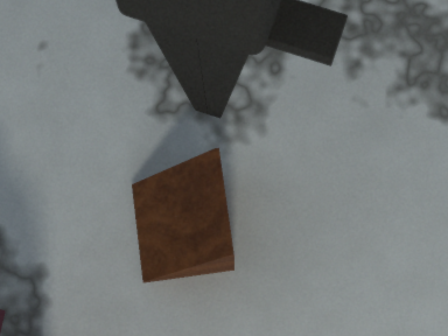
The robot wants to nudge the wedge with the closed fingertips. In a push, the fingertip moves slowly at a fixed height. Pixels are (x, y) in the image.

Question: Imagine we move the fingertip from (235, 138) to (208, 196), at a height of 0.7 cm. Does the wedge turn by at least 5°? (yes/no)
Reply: no
